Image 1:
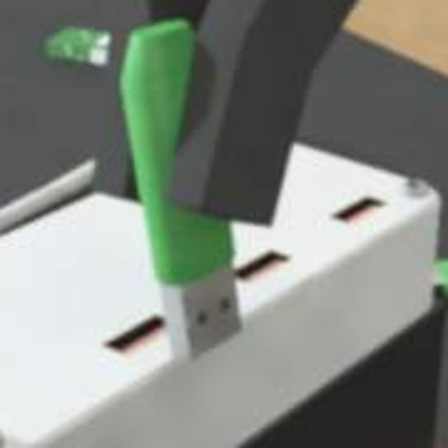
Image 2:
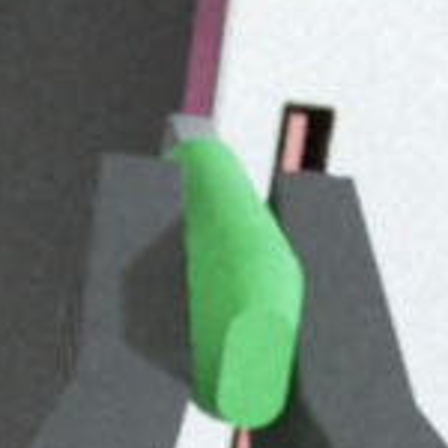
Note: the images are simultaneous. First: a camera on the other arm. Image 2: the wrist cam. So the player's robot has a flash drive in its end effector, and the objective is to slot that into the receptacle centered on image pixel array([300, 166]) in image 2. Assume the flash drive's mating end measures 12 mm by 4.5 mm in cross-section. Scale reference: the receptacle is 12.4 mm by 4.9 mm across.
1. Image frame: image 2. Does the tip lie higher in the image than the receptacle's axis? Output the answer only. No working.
no
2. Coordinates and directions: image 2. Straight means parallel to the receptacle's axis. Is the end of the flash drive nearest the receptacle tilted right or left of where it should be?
left
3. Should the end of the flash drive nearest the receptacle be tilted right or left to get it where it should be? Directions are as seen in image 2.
right
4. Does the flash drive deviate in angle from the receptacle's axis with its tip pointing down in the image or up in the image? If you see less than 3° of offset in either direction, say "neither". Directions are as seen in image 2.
neither
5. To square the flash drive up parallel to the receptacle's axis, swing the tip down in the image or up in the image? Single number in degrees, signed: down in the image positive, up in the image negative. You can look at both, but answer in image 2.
+2
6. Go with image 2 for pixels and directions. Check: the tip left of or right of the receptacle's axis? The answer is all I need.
left
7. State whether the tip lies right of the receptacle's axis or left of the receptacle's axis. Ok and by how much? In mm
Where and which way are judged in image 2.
left, 11.7 mm
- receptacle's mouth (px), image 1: (141, 334)
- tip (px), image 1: (207, 343)
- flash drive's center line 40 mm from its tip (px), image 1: (167, 78)
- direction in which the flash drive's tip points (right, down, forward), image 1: [0.08, 0.88, 0.46]
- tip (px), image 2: (181, 174)
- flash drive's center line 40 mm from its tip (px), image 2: (241, 330)
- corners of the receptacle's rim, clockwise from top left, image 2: (285, 102), (335, 108), (314, 229), (266, 222)
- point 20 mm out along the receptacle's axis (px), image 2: (306, 224)
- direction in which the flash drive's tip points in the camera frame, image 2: [-0.06, -0.37, 0.93]
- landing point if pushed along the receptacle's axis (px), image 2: (182, 170)
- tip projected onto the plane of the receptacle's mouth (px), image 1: (207, 353)
